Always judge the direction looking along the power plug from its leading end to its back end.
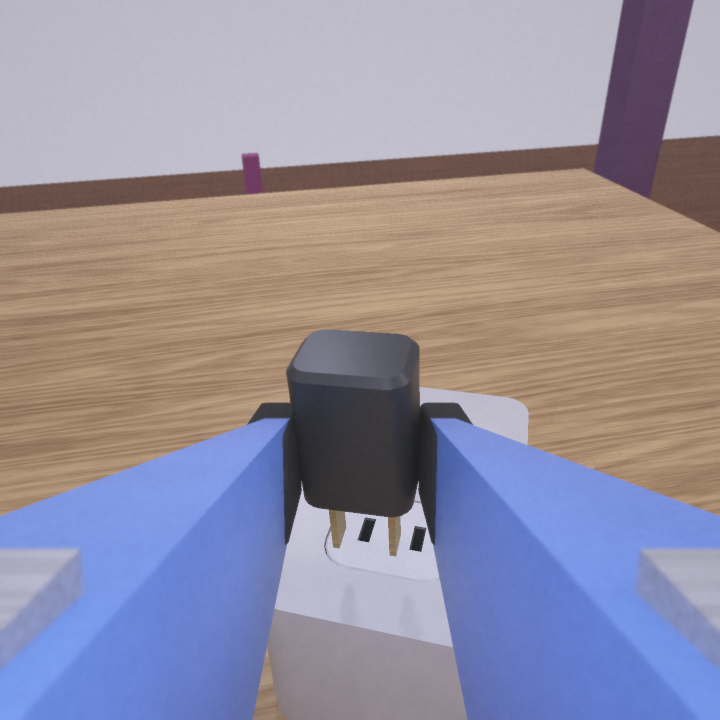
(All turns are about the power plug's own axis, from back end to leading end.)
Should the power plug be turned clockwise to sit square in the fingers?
Yes
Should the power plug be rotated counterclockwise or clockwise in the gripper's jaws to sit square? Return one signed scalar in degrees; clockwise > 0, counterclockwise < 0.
13
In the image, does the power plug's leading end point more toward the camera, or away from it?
Away
